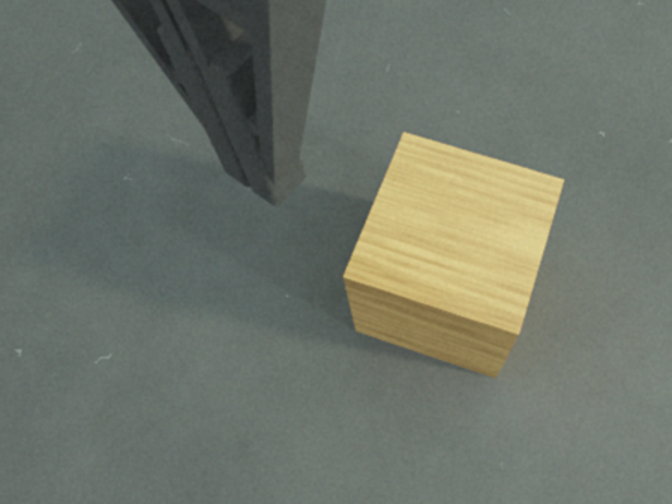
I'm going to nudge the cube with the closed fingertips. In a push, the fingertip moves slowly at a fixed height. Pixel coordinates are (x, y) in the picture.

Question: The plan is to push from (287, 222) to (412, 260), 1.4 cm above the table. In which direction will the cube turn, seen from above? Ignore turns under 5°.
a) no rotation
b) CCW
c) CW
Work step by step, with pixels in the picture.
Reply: In the picture, it goes mostly right.
The center of mass is at (452, 261). Projected to the push's height, it's at (450, 271).
The push's line passes through the center of mass.
Pushing right, through the center of mass, slides it with almost no turn.
Answer: a
